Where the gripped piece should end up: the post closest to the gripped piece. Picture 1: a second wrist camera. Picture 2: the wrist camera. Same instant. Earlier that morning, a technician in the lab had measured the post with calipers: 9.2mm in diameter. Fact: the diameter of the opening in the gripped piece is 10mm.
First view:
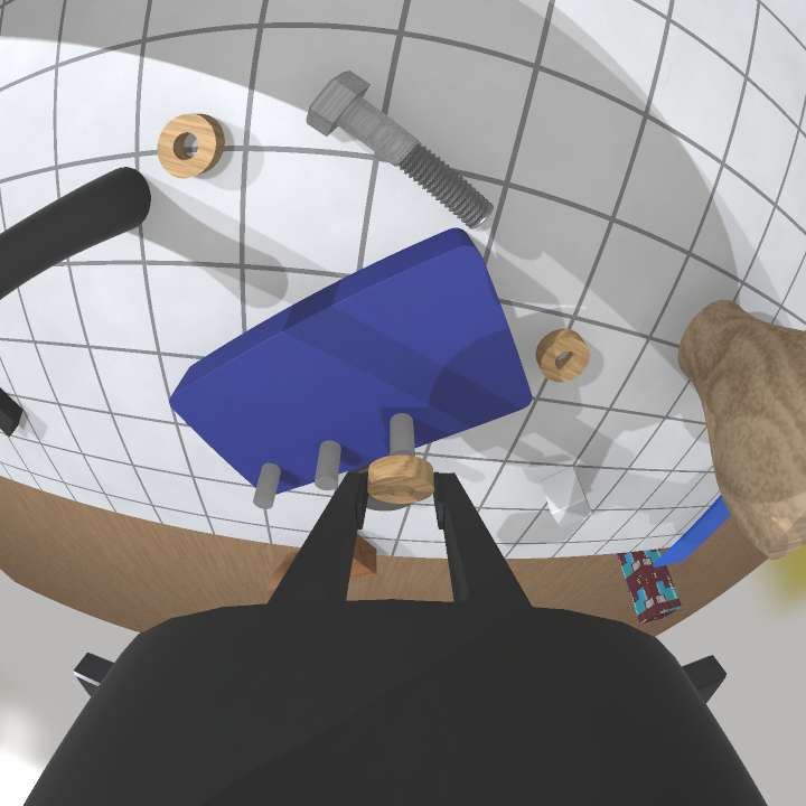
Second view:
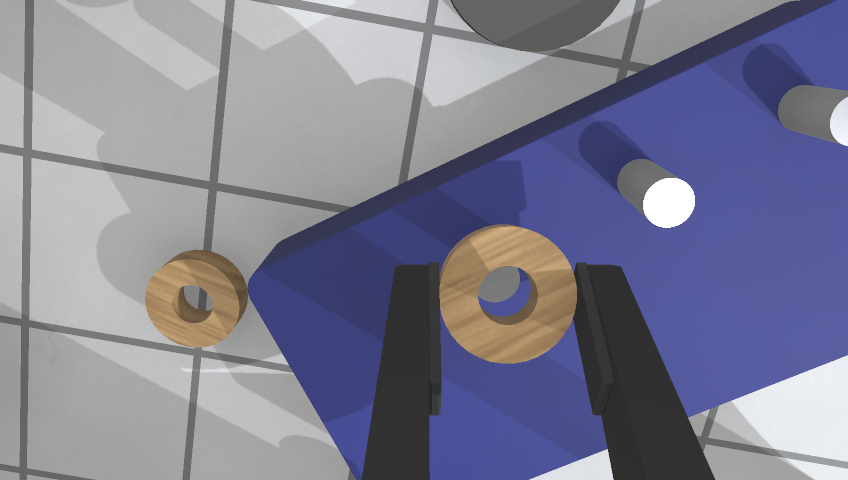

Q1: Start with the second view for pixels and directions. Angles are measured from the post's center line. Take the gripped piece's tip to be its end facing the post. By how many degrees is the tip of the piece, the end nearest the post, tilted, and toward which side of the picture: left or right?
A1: 4° to the left
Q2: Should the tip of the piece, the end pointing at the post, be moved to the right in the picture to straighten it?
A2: Yes
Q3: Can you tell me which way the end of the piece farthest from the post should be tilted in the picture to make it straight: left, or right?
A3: Left
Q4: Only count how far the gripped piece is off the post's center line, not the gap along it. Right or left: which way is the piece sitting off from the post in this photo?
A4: right
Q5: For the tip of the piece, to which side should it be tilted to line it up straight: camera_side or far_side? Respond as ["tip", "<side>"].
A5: ["tip", "camera_side"]
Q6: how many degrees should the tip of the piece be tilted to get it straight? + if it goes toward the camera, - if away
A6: +12°
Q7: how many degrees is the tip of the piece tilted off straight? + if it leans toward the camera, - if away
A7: -12°
